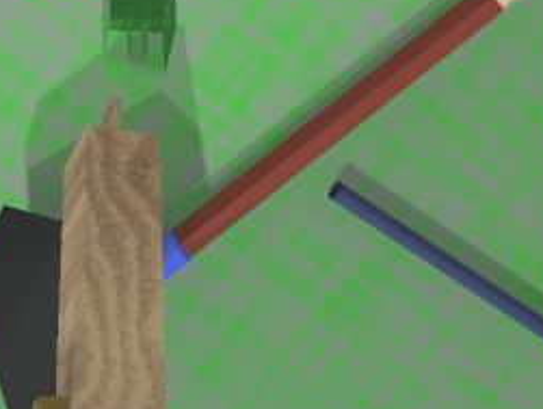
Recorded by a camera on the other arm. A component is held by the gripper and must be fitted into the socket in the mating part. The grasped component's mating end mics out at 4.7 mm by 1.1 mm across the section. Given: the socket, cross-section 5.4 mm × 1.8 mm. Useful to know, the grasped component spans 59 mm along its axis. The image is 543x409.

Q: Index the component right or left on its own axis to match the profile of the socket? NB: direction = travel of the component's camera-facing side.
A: left
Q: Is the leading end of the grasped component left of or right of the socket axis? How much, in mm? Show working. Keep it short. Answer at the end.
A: Leading end at x=111, y=107, socket at x=138, y=49
Gap along the axis ≈ 6.2 mm
Pushed straight in, it lands at x=111, y=57
Its miss has a component of 26.6 px left
Scale that way ≈ 9.42 px/mm
Offset = 26.6 / 9.42 = 2.8 mm
Answer: 2.8 mm left
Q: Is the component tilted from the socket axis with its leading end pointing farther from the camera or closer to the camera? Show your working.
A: Leading end at x=111, y=107
20 mm back along its center line: x=109, y=306
If it were straight, that would be at x=110, y=300
The difference has a component of 7.0 px farther from the camera
At about 4.39 px/mm, that's 7.0 / 4.39 = 1.6 mm
Its back end leans asin(1.6 / 20) = 5° that way, so its leading end points closer to the camera
Answer: closer
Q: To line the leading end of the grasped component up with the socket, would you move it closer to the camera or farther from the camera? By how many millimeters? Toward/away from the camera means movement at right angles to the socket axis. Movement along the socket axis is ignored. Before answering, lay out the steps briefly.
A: Leading end at x=111, y=107, socket at x=138, y=49
Gap along the axis ≈ 6.2 mm
Pushed straight in, it lands at x=111, y=57
Its miss has a component of 7.8 px farther from the camera
Scale that way ≈ 5.39 px/mm
Offset = 7.8 / 5.39 = 1.4 mm
Answer: 1.4 mm closer
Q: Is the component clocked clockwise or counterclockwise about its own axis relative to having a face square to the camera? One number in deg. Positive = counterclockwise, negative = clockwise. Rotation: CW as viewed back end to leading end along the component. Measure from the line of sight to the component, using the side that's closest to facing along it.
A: -14
